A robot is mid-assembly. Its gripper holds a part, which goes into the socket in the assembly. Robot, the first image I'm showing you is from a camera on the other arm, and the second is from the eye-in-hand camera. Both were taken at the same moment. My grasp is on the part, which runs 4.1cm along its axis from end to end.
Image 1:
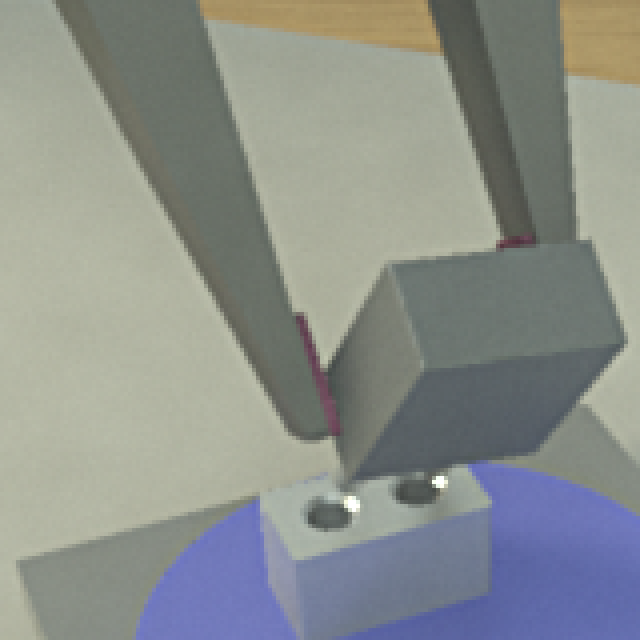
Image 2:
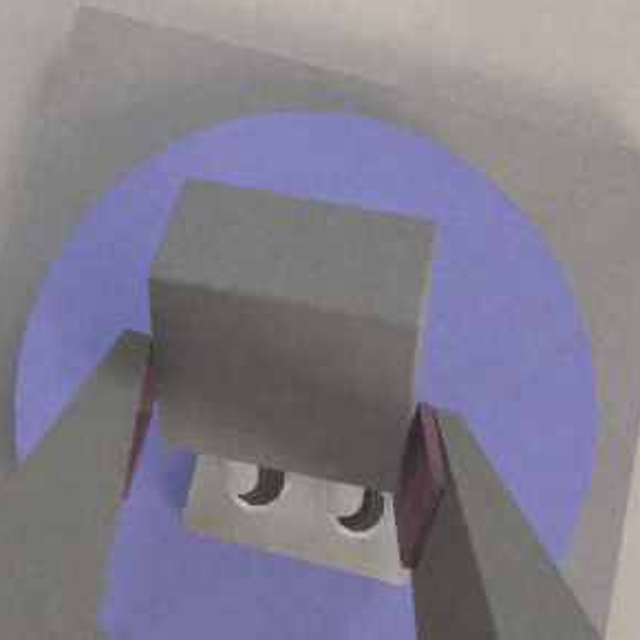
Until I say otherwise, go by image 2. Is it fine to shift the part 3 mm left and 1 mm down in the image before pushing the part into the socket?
No. That move goes the wrong way. Swing the part's tail end 2° right and 33° down in the image, pivoting on its tip. Shift the part 3 mm right and 1 mm down in the image. Then push it straight in.
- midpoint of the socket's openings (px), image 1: (374, 499)
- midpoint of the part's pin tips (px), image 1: (391, 470)
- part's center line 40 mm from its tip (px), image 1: (505, 307)
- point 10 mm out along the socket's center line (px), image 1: (370, 435)
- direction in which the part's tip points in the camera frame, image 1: [-0.28, 0.32, 0.91]
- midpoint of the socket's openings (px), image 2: (309, 491)
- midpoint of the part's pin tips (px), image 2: (289, 487)
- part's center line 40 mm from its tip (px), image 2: (296, 255)
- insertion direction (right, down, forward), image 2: [-0.08, 0.29, 0.95]
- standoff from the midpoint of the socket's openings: 4 mm
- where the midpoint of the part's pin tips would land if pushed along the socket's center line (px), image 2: (287, 486)
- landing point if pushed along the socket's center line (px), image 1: (392, 494)
